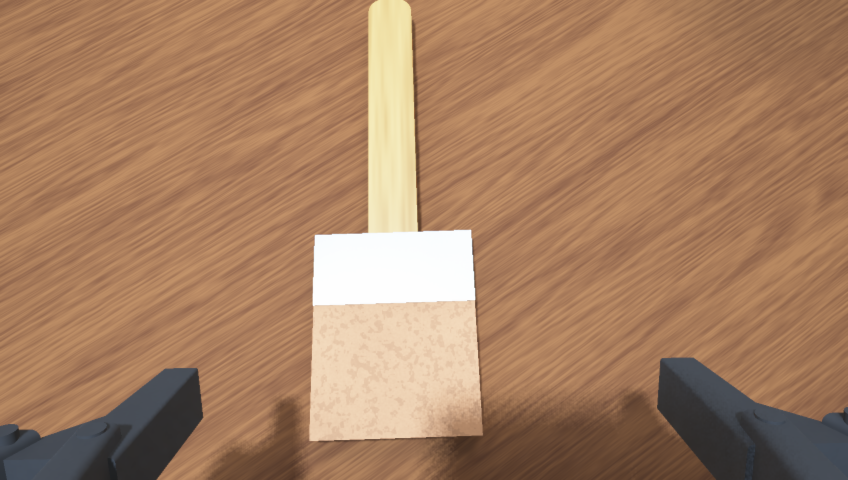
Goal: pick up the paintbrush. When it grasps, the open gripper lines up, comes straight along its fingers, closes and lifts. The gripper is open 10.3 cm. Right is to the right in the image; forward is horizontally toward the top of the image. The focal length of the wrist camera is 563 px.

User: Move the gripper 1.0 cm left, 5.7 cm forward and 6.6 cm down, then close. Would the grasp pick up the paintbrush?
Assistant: Yes.

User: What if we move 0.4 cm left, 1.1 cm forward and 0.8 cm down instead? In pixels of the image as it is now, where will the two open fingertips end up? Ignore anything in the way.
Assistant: (200, 349) and (622, 340)

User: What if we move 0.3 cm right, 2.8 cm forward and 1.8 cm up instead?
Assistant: (198, 250) and (686, 239)
